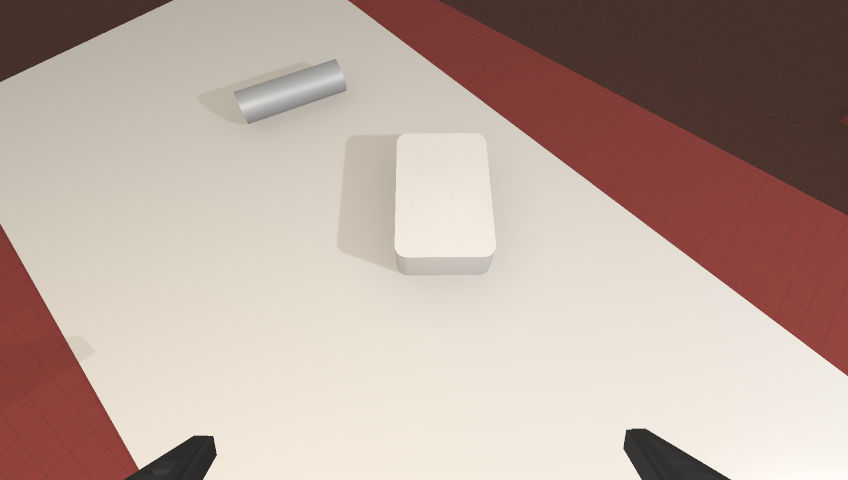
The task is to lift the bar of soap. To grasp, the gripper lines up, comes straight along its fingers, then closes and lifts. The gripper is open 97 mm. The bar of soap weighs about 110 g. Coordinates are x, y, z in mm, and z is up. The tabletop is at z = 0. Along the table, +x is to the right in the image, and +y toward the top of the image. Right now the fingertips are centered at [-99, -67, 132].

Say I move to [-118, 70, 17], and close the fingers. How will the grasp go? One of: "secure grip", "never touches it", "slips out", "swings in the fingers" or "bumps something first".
bumps something first
